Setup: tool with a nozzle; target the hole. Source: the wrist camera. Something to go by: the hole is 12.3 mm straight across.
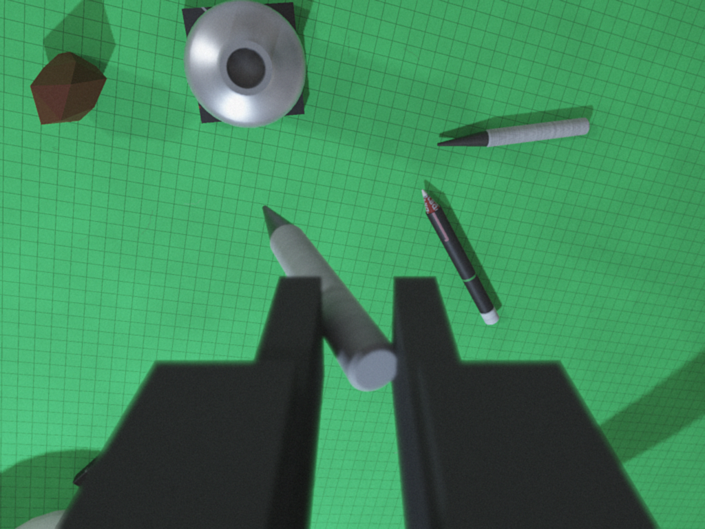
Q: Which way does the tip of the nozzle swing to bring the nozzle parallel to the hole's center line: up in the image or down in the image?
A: down
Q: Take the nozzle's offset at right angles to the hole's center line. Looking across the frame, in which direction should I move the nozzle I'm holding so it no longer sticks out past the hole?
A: To the left.
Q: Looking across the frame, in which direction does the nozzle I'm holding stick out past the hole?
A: To the right.
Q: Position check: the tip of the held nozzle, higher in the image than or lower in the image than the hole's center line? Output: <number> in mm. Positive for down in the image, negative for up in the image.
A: 44
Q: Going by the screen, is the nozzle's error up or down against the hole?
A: The error is down on the screen.
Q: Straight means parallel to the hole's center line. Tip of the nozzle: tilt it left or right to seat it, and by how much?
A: Right by 10°
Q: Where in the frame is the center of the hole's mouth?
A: (246, 68)
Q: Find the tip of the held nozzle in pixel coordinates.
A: (264, 207)
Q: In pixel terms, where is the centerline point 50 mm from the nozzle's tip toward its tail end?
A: (305, 267)
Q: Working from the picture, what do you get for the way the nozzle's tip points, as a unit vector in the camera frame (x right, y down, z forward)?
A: [-0.36, -0.39, 0.85]
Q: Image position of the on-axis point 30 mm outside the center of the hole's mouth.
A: (246, 70)
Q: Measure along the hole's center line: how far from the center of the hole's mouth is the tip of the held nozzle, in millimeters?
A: Can't tell exactly when looking along the axis: about 0 to 17 mm. A side view would help.
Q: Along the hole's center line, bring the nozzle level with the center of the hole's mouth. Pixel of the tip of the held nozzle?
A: (264, 202)
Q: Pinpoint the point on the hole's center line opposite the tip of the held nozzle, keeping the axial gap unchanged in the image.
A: (246, 68)
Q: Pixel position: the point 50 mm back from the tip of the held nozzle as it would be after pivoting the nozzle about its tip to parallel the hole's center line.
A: (271, 260)
